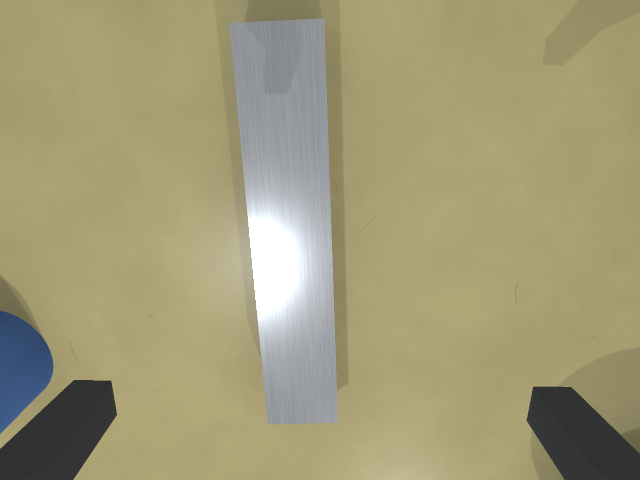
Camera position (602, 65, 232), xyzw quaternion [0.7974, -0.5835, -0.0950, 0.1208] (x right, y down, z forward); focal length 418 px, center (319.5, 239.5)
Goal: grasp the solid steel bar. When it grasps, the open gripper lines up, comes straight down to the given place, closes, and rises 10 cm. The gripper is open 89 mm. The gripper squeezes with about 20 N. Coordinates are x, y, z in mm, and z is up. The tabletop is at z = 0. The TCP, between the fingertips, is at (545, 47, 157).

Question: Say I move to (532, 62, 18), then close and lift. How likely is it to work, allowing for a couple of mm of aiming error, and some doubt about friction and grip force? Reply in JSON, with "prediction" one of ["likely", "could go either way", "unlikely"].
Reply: {"prediction": "could go either way"}
